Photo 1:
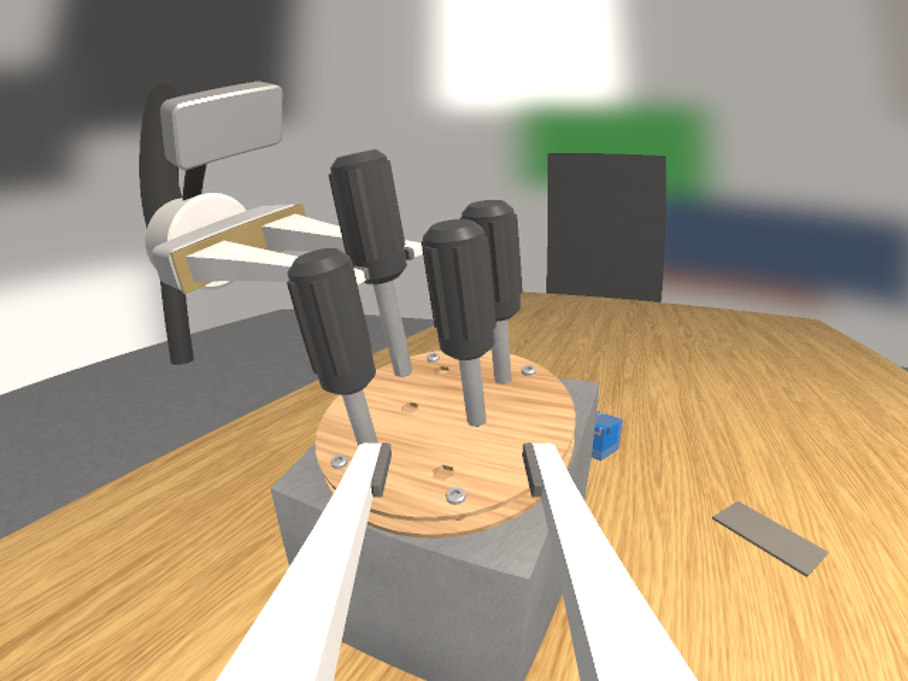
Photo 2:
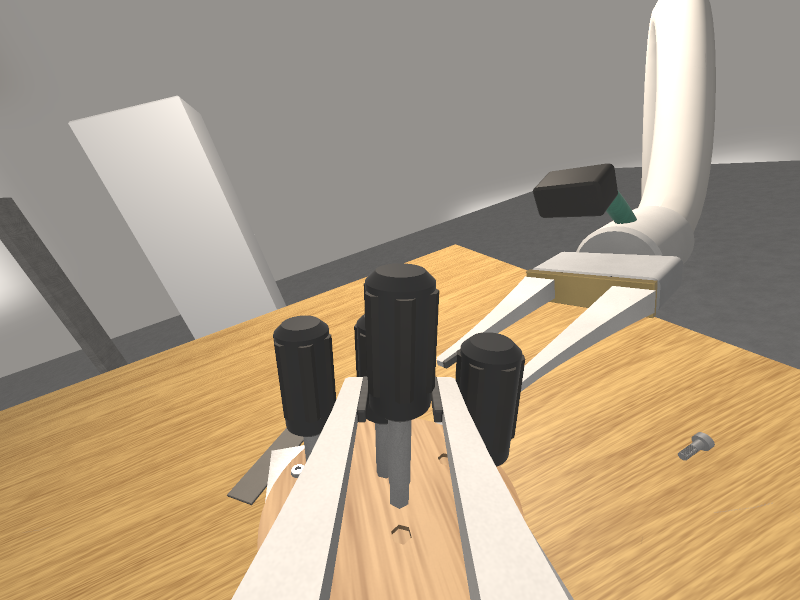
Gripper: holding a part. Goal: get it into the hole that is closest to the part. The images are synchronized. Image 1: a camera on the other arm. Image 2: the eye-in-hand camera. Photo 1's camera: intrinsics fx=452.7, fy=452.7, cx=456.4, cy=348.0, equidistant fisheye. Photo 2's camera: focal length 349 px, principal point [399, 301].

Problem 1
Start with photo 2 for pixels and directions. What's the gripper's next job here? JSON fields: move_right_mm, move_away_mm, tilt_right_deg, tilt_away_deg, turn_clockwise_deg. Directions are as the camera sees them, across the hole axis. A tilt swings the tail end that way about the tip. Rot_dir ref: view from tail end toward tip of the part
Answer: {"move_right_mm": 0.7, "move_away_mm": -0.2, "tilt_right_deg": 0, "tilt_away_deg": 1, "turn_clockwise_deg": -14}
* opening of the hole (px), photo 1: [409, 407]
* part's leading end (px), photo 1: [403, 373]
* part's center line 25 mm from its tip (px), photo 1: [391, 318]
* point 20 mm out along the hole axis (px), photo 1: [401, 368]
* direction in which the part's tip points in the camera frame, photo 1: [0.14, 0.87, 0.47]
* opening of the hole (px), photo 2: [401, 534]
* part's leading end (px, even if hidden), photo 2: [399, 500]
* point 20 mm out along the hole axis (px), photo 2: [401, 495]
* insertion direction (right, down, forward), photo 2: [0.00, 0.94, 0.34]
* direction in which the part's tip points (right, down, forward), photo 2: [0.00, 0.93, 0.37]
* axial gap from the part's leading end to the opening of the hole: 17 mm
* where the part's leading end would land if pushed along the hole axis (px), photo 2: [399, 533]
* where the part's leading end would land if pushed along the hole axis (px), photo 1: [411, 407]
